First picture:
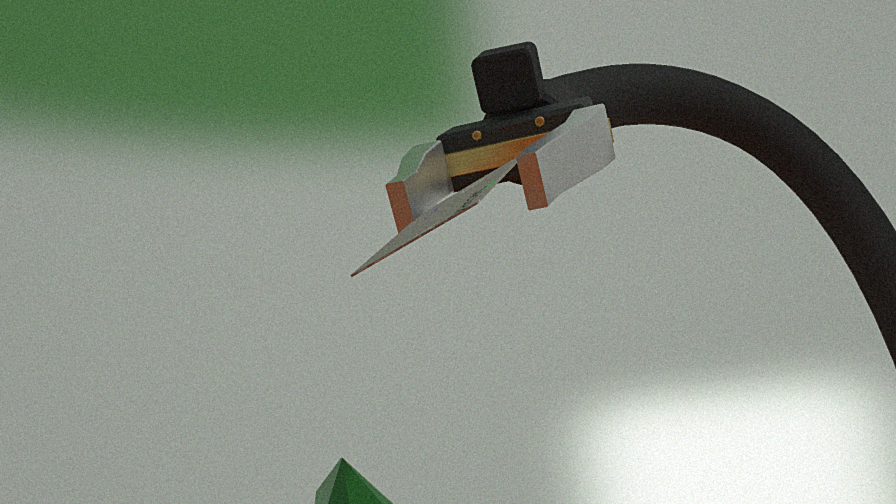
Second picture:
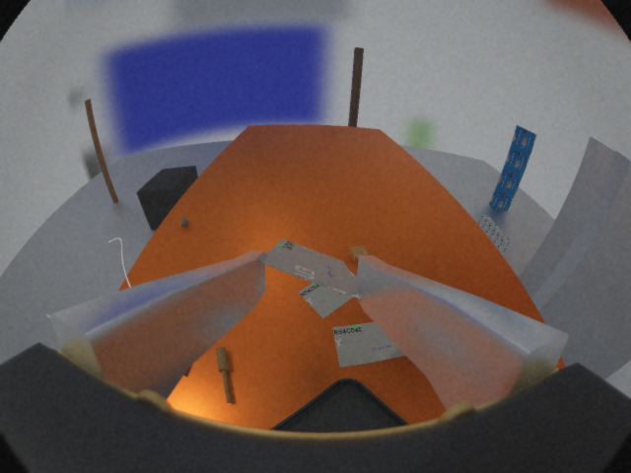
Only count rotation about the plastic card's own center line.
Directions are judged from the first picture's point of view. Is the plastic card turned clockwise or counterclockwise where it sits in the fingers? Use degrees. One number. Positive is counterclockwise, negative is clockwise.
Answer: 18.4

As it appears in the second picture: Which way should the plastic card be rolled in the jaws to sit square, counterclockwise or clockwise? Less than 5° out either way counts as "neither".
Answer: Counterclockwise

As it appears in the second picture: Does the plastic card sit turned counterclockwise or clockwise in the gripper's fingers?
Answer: Clockwise
